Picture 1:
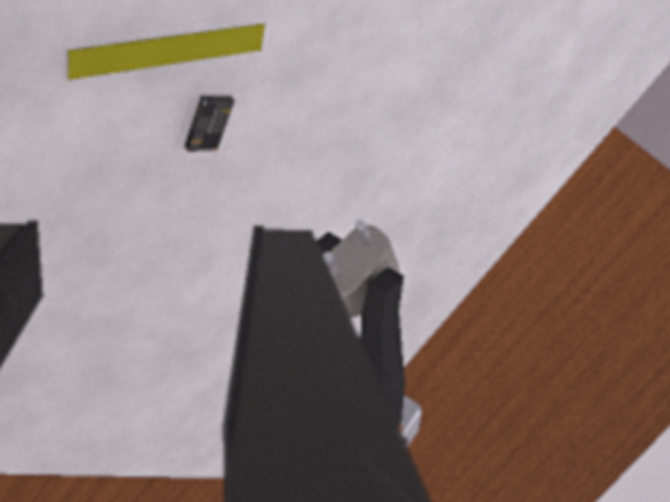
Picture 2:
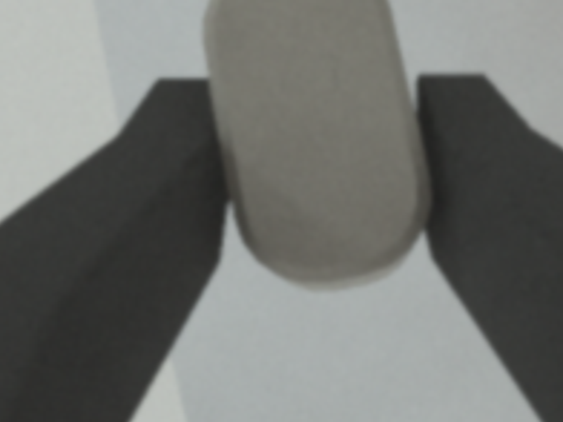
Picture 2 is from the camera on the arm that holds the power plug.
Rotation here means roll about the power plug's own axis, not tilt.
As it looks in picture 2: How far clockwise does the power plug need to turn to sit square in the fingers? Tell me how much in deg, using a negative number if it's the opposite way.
9.9

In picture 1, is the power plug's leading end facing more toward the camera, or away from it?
toward

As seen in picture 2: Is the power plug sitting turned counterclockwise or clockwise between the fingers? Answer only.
counterclockwise
